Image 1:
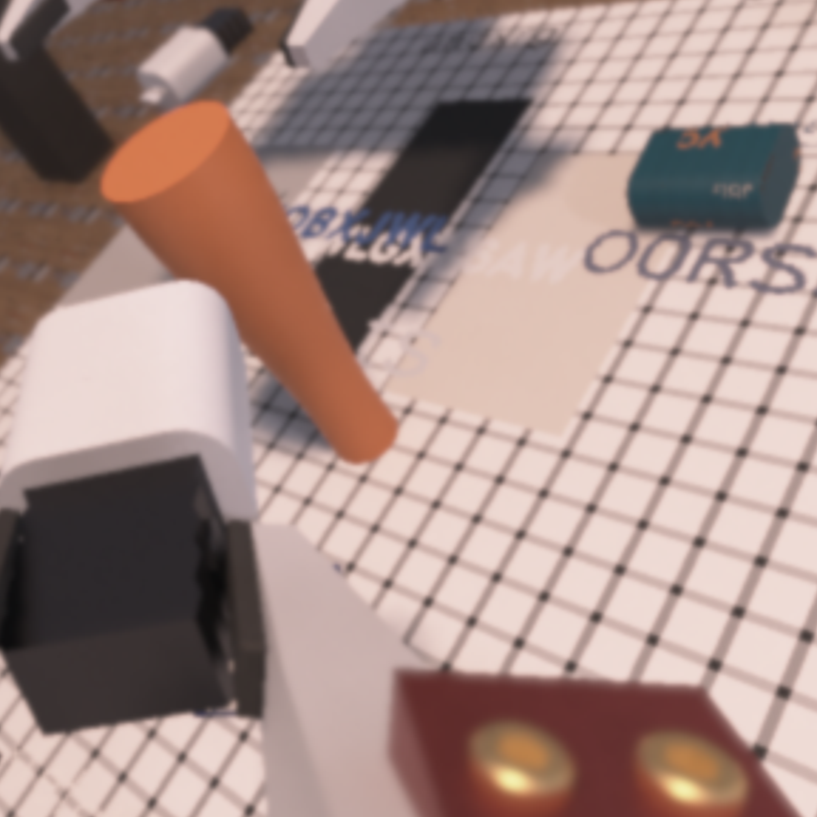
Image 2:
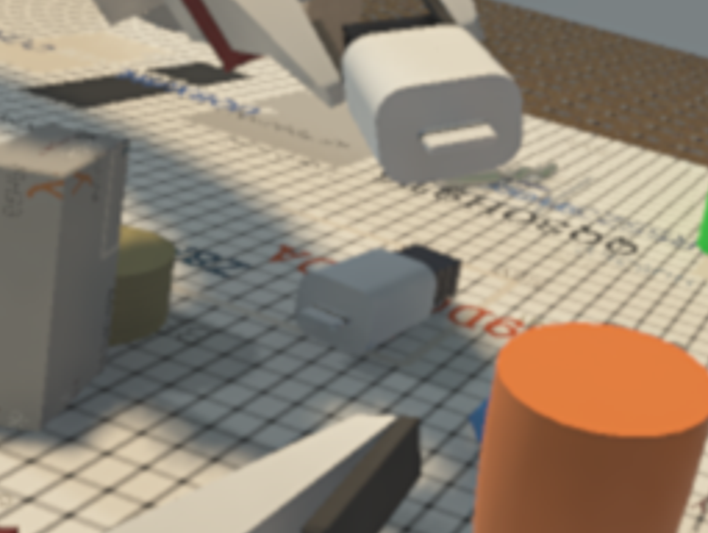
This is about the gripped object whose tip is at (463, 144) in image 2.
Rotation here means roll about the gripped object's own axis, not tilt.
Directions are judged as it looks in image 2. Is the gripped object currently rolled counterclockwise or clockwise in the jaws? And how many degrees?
18 degrees clockwise
